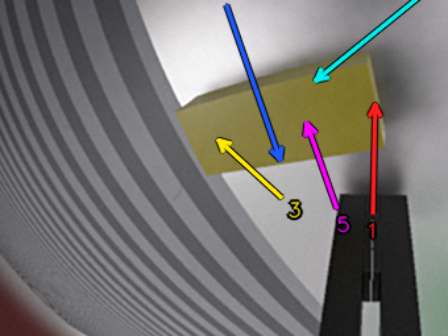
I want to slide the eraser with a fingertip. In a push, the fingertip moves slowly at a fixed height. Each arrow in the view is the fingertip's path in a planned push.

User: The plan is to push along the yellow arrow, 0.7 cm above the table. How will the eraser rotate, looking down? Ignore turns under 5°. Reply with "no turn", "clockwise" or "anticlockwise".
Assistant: clockwise
